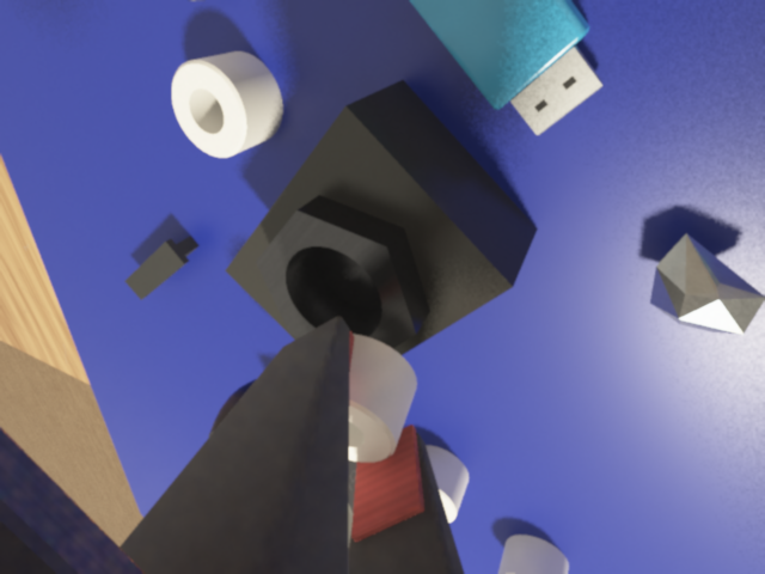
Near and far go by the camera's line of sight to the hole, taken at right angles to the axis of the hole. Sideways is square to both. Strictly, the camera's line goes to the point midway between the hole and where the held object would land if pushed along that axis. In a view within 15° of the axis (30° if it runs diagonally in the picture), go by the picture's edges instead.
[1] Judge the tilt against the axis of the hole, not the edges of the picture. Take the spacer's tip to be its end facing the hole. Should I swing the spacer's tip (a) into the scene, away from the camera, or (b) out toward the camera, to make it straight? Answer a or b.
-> a

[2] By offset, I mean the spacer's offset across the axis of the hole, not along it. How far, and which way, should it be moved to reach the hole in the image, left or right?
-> 16 mm left

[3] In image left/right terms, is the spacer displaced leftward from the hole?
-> No

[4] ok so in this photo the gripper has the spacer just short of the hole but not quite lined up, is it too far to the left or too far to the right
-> too far to the right

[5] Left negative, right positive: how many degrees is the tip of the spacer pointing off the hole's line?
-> -9°

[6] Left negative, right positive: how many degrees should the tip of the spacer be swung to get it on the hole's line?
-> 9°

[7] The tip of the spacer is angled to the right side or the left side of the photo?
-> It is angled to the left side.

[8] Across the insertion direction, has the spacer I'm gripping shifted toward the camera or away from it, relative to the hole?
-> It has shifted away from the camera.

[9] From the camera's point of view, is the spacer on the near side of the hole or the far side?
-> The far side.
